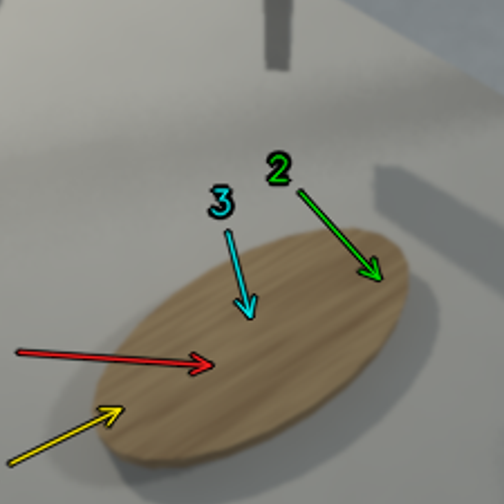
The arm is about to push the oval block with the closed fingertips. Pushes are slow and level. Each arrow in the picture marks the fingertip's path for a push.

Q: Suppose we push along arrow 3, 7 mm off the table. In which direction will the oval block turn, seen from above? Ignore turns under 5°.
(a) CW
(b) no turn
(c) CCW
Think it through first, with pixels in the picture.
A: The push goes from (227, 232) to (250, 316).
In the picture, it goes mostly down.
The center of mass is at (258, 340).
The push's line passes through the center of mass.
Pushing down, through the center of mass, slides it with almost no turn.
Answer: b
